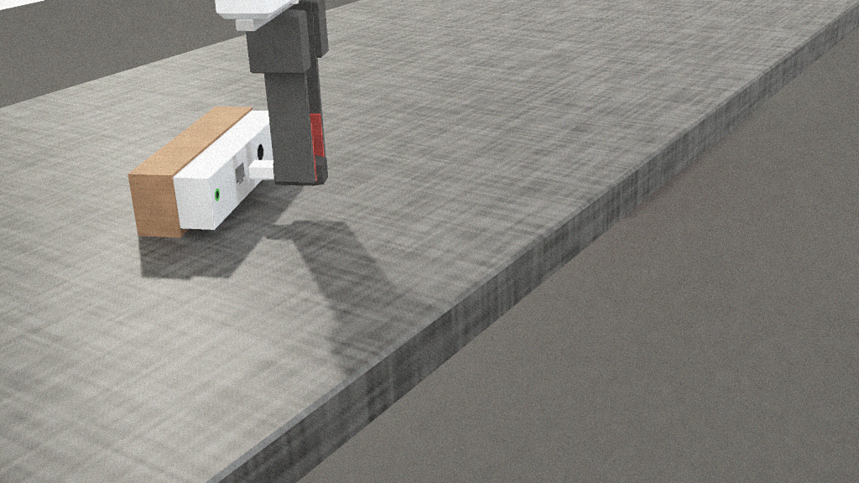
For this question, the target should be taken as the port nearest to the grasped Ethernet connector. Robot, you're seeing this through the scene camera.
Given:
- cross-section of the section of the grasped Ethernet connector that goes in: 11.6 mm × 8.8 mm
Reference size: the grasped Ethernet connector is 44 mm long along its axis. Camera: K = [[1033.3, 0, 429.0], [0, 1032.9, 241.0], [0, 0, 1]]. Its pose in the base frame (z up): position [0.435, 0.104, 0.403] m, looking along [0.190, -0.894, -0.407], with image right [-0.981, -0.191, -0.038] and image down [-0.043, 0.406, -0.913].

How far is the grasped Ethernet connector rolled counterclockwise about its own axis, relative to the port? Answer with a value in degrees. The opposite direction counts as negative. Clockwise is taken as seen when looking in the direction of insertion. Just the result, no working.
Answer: 0
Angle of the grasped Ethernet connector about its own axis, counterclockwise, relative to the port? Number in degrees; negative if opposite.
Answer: 0
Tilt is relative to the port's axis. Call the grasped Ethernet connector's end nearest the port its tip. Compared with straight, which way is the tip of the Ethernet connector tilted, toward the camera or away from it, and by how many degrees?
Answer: Toward the camera, 3°
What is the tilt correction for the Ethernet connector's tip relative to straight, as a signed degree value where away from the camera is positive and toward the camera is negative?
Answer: +3°
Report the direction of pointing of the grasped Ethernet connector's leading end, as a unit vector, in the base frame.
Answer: [1.00, 0.06, 0.01]
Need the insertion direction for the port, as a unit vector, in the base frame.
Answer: [1.00, 0.00, 0.00]
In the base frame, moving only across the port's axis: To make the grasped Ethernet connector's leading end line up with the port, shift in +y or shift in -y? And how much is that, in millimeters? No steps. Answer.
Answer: 0.0 mm
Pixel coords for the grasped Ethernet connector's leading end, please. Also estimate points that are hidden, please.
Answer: (251, 169)
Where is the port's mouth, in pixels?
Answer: (239, 172)
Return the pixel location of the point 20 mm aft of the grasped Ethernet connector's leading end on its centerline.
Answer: (285, 169)
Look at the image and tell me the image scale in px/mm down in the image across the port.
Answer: 1.7
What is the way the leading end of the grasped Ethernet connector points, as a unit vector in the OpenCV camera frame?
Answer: [-0.99, -0.03, 0.13]
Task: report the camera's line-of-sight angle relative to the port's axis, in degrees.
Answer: 69
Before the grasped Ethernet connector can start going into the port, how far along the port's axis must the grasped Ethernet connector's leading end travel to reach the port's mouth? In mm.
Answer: 7.6 mm
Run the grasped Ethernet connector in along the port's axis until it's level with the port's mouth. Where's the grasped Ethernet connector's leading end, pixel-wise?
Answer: (239, 168)
